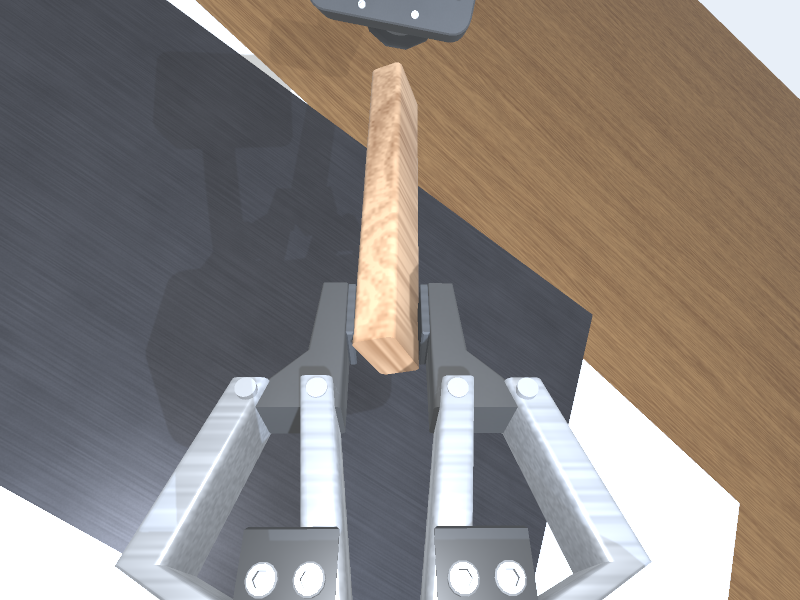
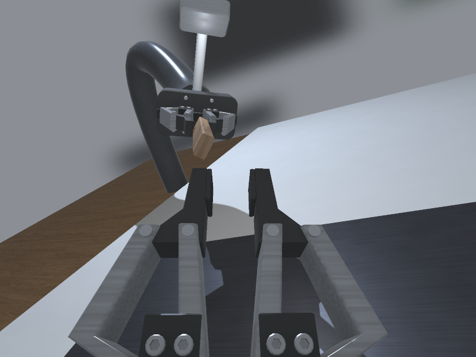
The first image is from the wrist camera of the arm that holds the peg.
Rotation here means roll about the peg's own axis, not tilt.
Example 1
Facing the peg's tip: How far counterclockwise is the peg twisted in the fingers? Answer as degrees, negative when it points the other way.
-22
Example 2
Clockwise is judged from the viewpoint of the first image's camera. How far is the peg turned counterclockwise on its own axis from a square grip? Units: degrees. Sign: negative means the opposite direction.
22
